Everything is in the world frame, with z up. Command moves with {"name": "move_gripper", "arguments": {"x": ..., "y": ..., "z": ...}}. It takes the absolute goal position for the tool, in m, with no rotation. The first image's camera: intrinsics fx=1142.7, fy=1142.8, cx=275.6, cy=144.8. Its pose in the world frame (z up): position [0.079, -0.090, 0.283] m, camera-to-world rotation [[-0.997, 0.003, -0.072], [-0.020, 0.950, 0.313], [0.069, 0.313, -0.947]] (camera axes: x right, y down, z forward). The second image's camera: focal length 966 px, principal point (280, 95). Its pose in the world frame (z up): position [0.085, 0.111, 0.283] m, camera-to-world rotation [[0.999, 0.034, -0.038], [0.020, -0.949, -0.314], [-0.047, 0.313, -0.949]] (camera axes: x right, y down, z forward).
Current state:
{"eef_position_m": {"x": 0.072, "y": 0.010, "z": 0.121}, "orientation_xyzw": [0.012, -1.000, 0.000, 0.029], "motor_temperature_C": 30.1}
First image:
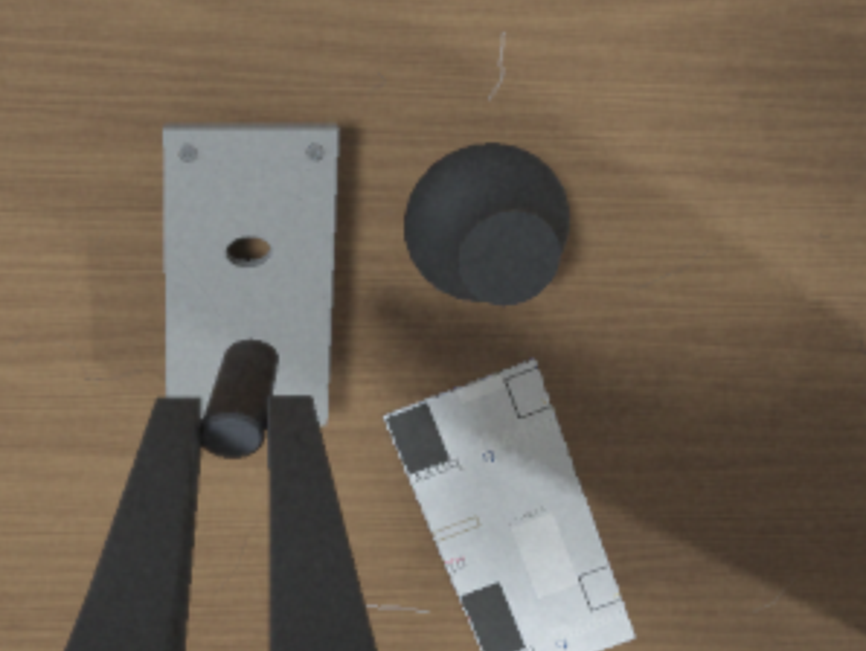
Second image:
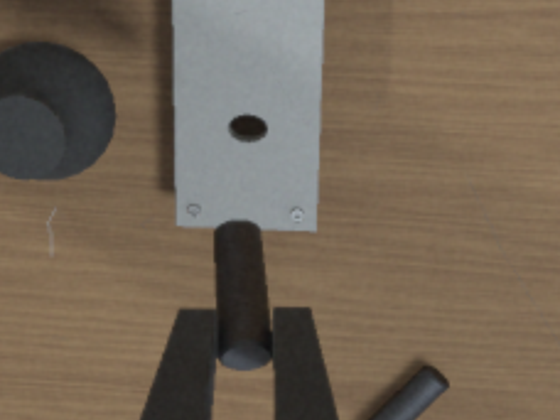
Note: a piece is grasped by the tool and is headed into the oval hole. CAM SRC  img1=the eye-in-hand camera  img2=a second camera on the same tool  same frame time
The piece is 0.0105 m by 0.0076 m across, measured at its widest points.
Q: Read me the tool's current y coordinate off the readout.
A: 0.010
